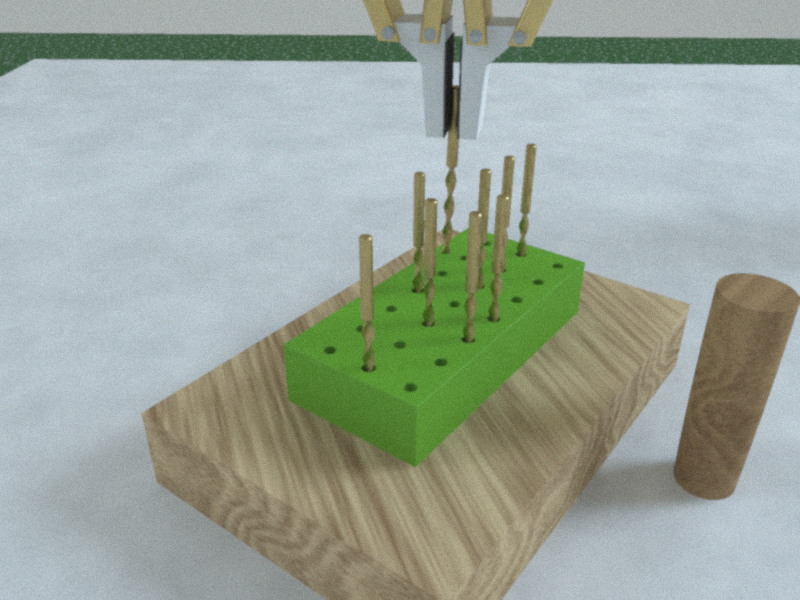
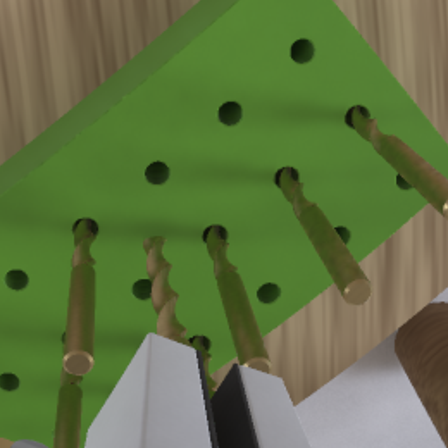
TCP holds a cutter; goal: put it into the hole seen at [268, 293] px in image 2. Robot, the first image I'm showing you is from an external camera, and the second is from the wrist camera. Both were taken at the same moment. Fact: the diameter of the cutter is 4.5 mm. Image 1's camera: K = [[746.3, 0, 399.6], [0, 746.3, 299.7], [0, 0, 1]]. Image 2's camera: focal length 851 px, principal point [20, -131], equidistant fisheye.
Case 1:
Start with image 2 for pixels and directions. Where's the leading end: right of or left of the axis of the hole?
left

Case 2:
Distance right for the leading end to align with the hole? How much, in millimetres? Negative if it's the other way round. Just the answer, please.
18.5

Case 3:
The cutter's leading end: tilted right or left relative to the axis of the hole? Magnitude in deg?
left, 1°

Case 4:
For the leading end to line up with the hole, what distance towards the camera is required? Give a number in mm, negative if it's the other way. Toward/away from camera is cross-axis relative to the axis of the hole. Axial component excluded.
-26.4

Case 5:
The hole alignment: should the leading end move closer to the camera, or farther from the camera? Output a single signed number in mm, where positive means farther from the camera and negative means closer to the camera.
26.4
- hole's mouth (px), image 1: [516, 299]
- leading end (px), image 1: [445, 253]
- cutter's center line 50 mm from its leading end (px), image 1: [453, 138]
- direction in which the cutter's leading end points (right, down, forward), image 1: [-0.03, 0.86, 0.52]
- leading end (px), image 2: [154, 241]
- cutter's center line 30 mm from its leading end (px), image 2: [169, 319]
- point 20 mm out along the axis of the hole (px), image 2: [286, 339]
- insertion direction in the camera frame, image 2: [0.09, 0.02, 1.00]
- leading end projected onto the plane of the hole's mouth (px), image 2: [150, 212]
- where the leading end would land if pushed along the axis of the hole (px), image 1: [444, 282]

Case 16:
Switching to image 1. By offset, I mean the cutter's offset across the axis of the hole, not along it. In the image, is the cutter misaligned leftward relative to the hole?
Yes
